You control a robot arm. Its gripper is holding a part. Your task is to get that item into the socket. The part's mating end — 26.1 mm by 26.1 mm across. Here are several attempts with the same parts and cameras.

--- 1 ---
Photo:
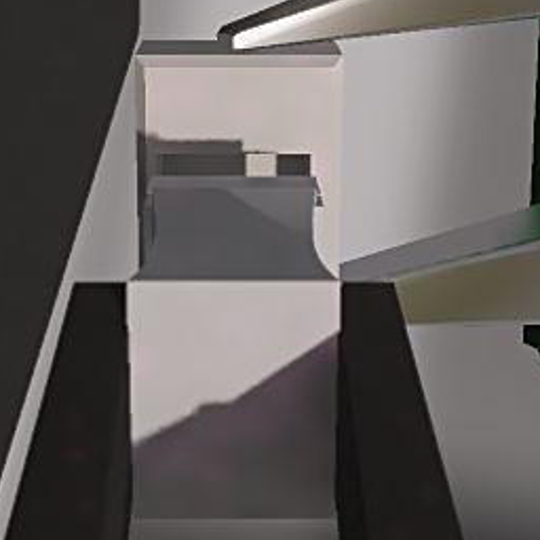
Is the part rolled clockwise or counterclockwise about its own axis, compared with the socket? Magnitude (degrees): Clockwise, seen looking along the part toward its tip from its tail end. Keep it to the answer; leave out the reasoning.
0.0°
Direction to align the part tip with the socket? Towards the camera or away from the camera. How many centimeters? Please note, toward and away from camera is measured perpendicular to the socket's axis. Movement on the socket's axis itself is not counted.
0.00 cm
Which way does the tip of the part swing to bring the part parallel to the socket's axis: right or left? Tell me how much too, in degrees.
0.0°
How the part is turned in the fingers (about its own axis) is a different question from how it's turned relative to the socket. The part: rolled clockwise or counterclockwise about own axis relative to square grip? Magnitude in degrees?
0.0°
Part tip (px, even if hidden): (233, 251)
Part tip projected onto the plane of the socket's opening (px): (233, 227)

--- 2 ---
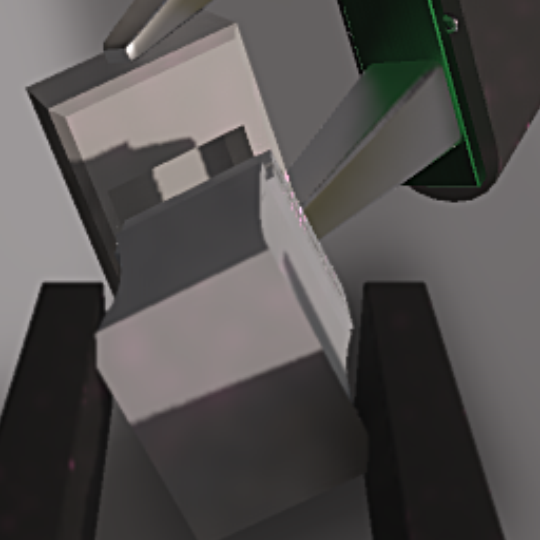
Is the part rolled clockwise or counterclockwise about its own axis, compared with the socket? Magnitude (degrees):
Counterclockwise, 7.3°
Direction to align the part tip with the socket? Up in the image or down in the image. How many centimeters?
0.00 cm
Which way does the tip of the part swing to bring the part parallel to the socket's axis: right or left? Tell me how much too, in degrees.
Left, 23.8°
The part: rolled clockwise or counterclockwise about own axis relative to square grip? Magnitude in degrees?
Counterclockwise, 27.1°
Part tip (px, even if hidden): (234, 251)
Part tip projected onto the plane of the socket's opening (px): (201, 221)

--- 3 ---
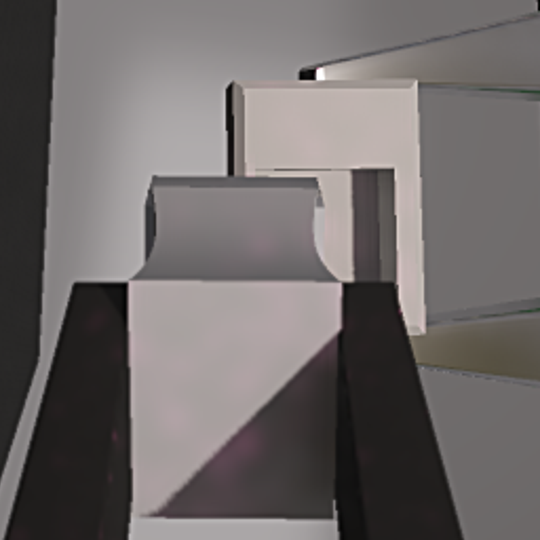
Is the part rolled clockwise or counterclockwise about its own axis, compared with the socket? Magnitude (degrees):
Clockwise, 0.6°
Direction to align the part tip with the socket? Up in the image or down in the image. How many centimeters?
Up, 0.09 cm
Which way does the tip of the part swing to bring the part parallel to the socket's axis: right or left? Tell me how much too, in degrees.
Left, 5.2°
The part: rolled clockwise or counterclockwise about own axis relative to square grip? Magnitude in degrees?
Clockwise, 0.6°
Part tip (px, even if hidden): (233, 251)
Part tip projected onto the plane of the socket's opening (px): (222, 245)

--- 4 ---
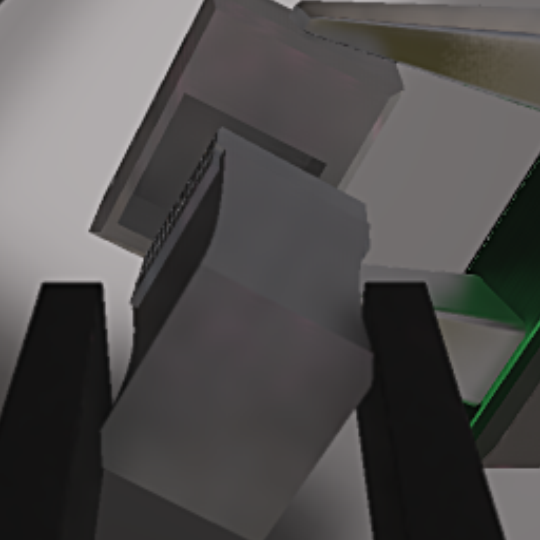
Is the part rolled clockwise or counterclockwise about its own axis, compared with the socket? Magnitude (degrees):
Clockwise, 1.7°
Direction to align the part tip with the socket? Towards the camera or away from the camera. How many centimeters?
Towards, 0.18 cm
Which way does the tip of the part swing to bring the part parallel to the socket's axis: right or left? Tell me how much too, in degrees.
Left, 1.0°
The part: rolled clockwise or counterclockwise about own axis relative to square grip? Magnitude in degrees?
Clockwise, 28.6°
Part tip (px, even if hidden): (253, 227)
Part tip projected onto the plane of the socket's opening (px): (255, 208)

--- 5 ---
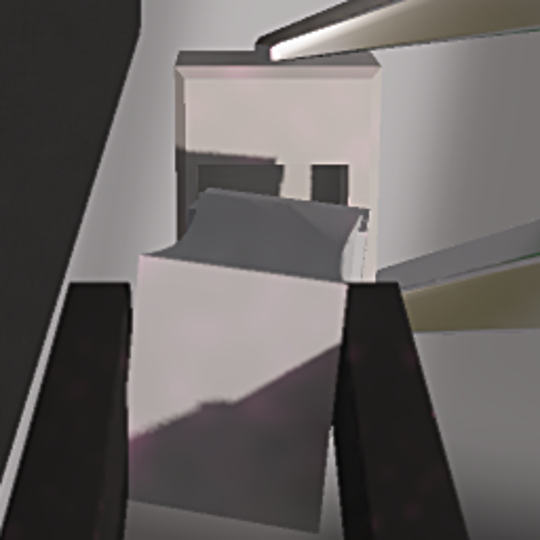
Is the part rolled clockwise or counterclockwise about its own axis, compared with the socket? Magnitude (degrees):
Clockwise, 5.1°
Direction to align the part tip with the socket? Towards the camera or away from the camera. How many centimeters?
Towards, 0.17 cm
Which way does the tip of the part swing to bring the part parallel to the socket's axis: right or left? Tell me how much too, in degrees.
Left, 8.8°
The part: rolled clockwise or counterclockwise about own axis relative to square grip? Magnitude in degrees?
Clockwise, 5.6°
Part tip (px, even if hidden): (281, 274)
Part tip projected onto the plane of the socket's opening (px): (277, 246)

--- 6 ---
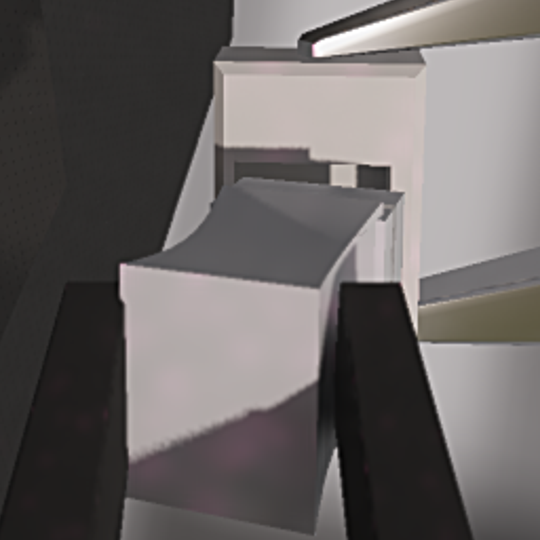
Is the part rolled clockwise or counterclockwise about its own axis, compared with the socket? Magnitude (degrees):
0.0°
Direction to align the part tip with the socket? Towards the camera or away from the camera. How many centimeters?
Towards, 0.01 cm
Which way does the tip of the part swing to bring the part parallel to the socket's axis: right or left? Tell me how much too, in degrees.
Left, 13.9°
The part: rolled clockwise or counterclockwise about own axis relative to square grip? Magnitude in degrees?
Clockwise, 0.2°
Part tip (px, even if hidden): (322, 260)
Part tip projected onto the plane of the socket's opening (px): (323, 239)

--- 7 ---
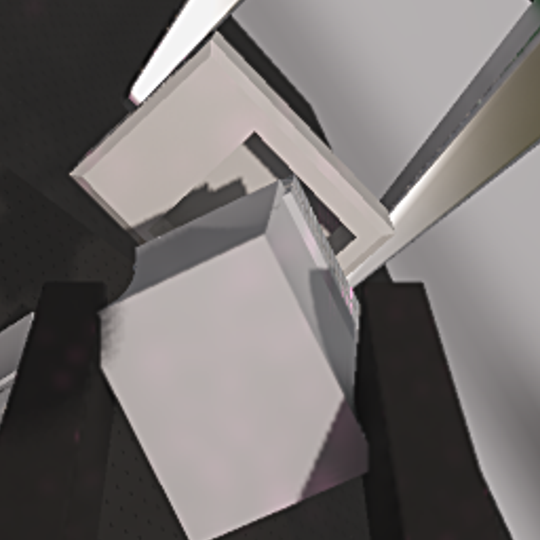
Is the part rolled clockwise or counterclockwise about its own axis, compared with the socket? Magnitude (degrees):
Clockwise, 16.9°
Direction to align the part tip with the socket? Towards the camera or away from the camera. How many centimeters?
Towards, 0.23 cm
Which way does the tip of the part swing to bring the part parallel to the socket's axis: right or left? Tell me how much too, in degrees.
Left, 3.3°
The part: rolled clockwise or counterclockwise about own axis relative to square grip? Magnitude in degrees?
Counterclockwise, 26.5°
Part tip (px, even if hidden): (258, 278)
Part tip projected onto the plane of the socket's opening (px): (259, 246)
